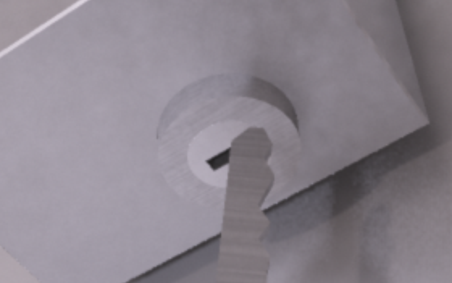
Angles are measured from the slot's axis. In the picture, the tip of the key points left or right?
right
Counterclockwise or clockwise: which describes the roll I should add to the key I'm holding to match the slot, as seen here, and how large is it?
Counterclockwise, 36°.
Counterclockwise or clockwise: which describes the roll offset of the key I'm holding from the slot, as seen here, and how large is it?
Clockwise, 36°.
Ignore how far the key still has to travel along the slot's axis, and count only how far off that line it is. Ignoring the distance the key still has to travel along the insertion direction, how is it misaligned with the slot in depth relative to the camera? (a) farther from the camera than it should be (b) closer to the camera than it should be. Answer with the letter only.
b
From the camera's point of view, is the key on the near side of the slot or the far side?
The near side.
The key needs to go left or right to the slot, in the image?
Left
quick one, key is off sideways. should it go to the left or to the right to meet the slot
to the left
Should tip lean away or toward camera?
away
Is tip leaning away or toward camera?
toward
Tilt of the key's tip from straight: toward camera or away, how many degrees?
Toward, 5°
